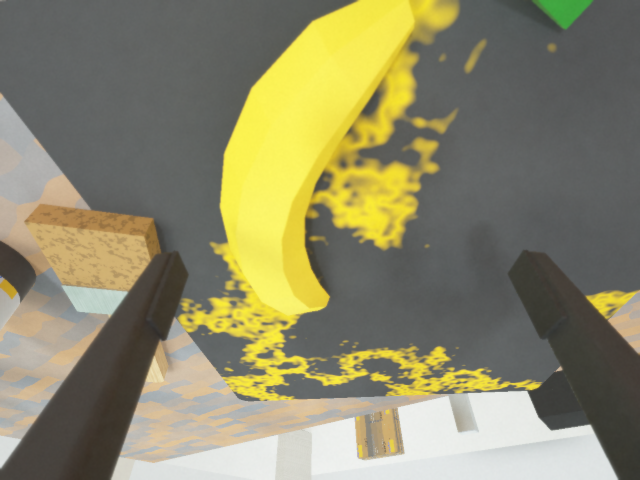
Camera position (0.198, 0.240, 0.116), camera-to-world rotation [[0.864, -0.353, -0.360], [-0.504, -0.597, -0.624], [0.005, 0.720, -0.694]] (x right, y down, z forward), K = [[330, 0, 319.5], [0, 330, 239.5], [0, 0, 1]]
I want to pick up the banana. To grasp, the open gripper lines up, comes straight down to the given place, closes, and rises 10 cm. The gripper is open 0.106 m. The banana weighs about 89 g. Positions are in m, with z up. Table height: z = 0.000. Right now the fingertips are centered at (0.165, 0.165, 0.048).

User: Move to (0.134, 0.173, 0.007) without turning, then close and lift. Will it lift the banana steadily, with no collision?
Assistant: Yes.

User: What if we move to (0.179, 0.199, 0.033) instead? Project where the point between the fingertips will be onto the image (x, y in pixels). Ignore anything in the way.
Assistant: (335, 133)

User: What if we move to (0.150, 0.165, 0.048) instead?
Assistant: (309, 277)

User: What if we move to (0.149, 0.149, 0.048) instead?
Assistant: (329, 300)

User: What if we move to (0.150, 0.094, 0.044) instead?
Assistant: (385, 347)
